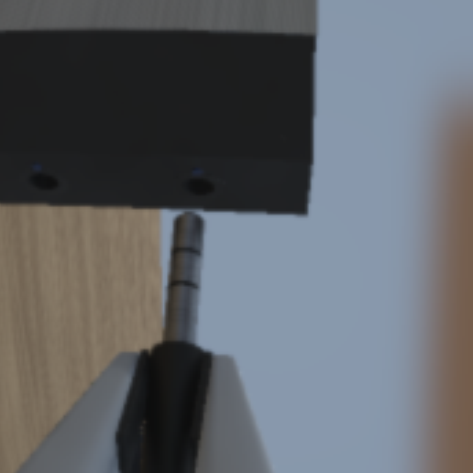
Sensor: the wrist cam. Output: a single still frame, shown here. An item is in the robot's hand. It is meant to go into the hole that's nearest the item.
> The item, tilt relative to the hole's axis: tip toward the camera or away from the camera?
away
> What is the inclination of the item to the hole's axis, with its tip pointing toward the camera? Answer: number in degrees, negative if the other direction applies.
-6
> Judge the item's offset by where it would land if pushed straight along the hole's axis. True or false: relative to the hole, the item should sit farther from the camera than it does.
True
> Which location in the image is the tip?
[189, 218]
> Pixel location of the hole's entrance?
[198, 186]
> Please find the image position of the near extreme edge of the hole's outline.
[199, 178]
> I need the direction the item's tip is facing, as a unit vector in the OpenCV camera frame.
[0.02, -0.86, 0.50]
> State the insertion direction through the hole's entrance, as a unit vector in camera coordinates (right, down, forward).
[0.04, -0.91, 0.42]
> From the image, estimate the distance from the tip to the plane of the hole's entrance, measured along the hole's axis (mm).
9
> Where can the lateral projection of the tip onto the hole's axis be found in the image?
[195, 223]
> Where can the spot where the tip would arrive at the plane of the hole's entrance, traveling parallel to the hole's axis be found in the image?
[193, 181]
